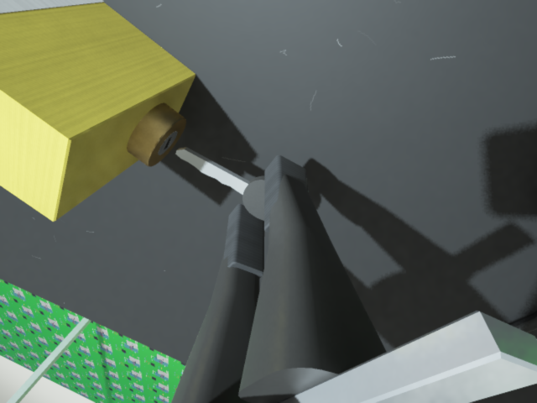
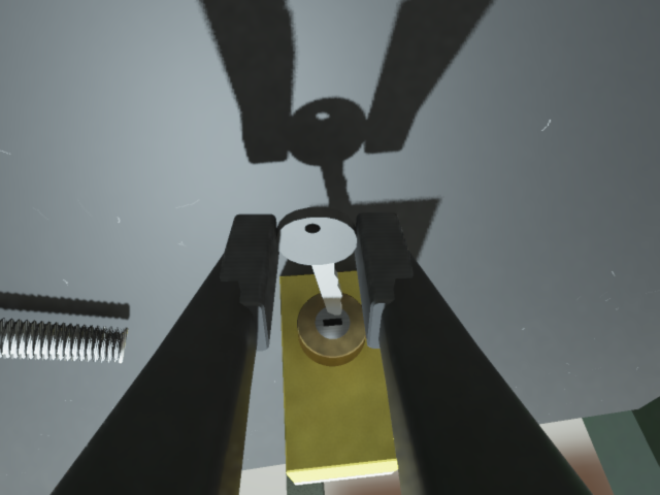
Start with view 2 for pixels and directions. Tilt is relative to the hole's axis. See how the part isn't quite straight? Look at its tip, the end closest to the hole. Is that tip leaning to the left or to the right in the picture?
Right
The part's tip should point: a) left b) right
a
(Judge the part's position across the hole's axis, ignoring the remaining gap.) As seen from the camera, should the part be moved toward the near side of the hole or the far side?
near
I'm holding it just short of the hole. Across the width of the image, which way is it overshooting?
To the right.
